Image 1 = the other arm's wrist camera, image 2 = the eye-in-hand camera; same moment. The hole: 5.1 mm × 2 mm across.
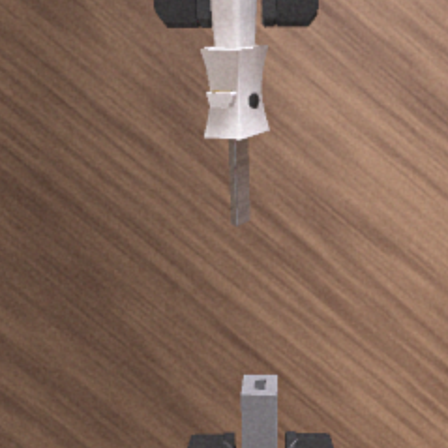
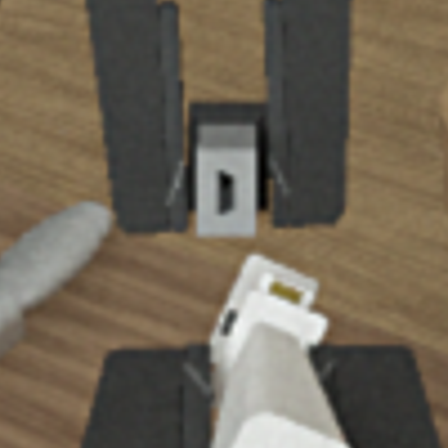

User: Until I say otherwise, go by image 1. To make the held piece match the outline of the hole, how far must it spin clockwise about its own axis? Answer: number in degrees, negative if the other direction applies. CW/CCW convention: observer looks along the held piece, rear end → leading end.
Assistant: -24
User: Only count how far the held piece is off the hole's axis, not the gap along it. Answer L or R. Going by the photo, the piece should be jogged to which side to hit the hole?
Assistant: R
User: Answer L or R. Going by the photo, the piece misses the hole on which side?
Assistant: L
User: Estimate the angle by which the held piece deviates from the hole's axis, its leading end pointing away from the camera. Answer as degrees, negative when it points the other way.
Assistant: 1
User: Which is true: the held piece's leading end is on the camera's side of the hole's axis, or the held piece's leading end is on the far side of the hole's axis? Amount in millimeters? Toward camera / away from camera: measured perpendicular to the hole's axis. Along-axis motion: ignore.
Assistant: 3 mm to the far side
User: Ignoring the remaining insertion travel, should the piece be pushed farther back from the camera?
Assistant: No.
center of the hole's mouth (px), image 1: (259, 384)
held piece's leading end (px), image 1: (239, 222)
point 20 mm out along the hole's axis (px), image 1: (259, 276)
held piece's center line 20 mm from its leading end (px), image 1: (236, 97)
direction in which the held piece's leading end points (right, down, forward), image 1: [0.02, 0.90, 0.44]
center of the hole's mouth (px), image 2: (226, 193)
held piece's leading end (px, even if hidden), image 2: (259, 282)
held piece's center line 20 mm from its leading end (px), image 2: (262, 337)
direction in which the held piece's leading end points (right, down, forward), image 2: [-0.01, -0.26, 0.97]
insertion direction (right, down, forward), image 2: [0.00, -0.28, 0.96]
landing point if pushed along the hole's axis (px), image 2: (257, 215)
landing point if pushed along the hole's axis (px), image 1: (242, 379)
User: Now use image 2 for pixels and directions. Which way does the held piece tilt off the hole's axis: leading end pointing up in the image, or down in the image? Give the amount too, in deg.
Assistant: 1 degree down
